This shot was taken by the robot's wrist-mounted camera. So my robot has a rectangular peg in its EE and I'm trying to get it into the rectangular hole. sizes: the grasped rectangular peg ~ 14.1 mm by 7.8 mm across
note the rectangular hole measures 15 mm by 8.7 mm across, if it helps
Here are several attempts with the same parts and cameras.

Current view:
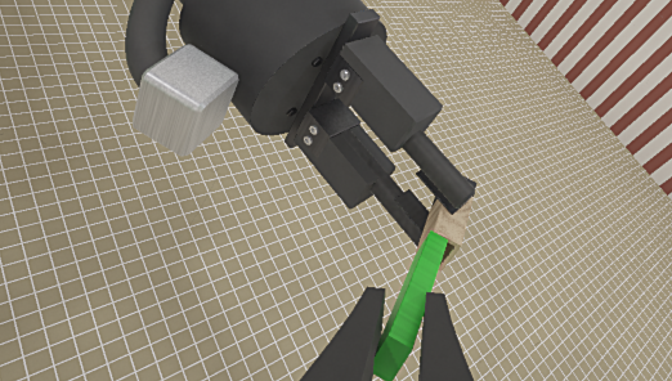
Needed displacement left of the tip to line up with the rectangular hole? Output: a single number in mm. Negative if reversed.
-2.7
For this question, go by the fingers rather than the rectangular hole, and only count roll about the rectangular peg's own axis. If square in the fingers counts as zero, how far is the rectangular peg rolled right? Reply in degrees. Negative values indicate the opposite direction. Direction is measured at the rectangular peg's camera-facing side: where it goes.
23
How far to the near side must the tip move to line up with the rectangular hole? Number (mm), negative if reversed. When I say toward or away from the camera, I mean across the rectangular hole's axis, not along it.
-3.8
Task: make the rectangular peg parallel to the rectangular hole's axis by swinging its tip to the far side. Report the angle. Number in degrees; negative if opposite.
-18
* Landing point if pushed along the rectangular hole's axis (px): [432, 243]
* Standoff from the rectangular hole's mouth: 2.6 mm

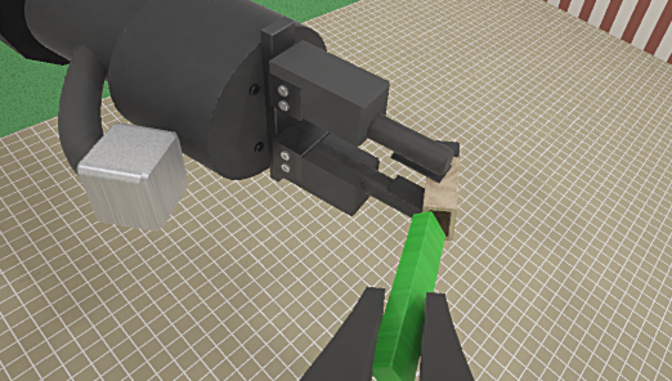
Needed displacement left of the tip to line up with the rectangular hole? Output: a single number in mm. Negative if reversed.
-3.2
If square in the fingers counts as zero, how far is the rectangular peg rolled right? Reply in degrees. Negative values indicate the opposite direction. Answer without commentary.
-29
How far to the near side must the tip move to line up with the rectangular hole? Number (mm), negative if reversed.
0.0
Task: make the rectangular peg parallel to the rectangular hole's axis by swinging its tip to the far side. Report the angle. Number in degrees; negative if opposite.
-3
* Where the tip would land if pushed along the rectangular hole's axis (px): [429, 223]
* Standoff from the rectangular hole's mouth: 1.2 mm

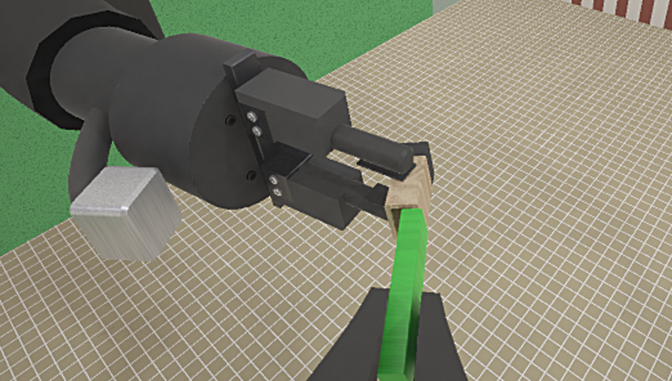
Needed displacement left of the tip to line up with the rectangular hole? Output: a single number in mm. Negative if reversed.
3.5
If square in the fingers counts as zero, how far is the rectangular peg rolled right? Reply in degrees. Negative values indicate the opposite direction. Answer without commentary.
-14
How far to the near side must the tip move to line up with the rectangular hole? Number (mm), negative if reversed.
-2.6
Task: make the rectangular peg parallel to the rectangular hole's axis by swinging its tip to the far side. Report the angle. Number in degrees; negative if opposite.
3
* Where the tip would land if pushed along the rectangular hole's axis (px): [415, 219]
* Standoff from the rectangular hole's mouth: 0.8 mm
